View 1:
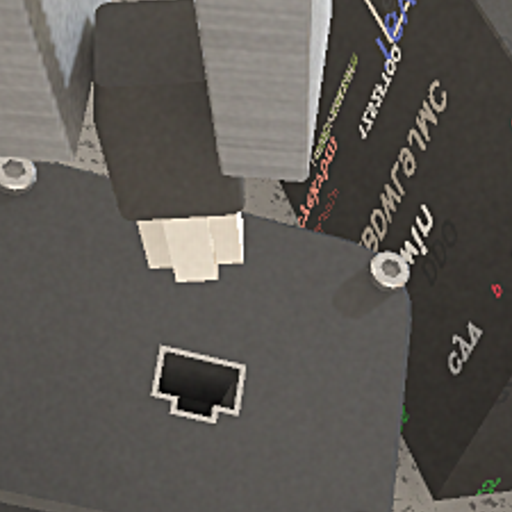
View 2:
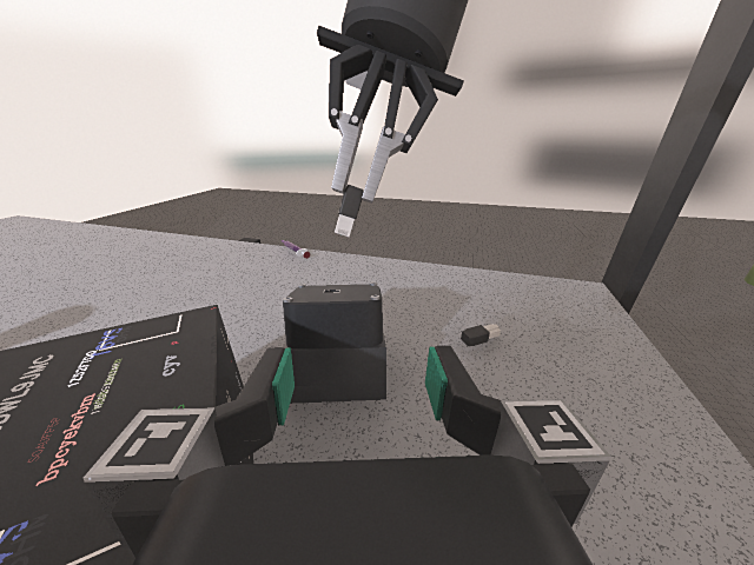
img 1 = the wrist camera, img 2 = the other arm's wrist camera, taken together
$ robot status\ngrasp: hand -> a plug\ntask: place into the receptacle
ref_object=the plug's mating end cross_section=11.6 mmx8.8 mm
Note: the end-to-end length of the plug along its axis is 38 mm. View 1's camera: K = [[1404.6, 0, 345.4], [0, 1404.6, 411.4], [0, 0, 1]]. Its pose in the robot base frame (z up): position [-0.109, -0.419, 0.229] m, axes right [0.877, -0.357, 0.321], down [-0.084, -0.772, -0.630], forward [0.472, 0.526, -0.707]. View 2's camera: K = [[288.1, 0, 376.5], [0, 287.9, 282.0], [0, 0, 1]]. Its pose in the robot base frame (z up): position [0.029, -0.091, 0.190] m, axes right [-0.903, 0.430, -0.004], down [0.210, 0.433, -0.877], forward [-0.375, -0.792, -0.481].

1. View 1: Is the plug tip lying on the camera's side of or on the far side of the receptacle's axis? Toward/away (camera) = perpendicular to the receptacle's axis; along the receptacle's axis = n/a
camera's side
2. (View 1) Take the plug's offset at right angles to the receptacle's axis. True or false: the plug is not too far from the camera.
True
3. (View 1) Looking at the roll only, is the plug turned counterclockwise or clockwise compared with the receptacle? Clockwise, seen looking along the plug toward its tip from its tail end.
counterclockwise
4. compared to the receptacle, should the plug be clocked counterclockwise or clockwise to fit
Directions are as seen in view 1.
clockwise
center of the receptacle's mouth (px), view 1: (199,380)
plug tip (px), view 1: (196,243)
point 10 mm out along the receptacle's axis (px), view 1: (213,353)
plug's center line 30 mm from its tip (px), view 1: (165,92)
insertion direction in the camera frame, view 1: [-0.30, 0.39, 0.87]
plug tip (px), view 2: (341,234)
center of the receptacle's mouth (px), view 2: (331,291)
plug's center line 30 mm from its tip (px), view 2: (352,197)
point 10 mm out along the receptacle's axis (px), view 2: (331,279)
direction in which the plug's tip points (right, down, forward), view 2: [-0.30, 0.94, 0.17]
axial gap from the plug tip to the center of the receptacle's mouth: 45.6 mm
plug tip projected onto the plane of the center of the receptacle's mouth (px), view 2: (344,289)
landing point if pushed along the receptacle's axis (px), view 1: (133,389)
